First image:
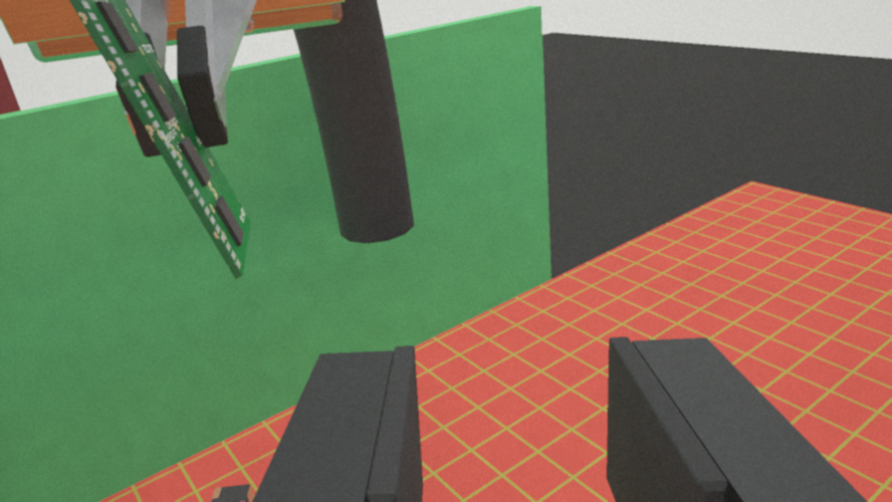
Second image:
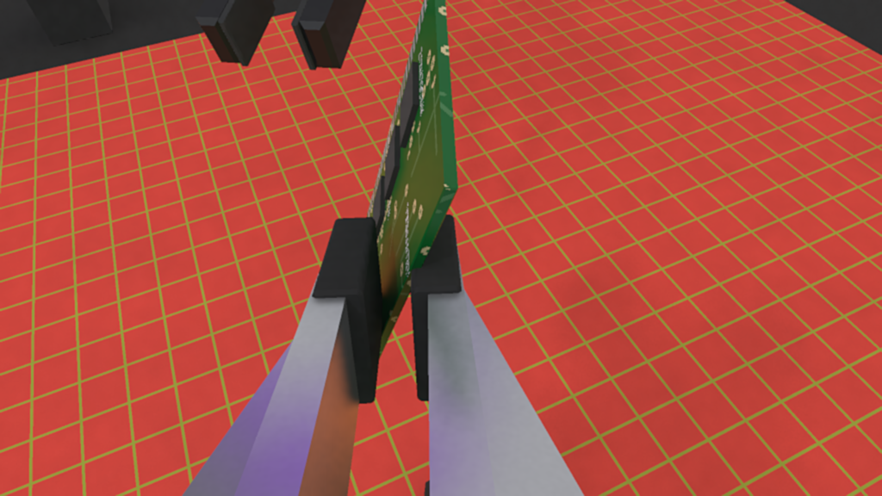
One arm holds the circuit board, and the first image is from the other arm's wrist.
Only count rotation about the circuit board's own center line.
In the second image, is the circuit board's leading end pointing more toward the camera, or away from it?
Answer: Away

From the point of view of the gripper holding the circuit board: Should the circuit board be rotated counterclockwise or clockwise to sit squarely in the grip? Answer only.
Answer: Counterclockwise

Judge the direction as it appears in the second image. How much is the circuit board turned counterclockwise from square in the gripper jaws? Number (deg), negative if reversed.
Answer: -16

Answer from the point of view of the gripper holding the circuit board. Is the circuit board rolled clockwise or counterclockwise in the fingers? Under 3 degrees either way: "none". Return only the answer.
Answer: Clockwise
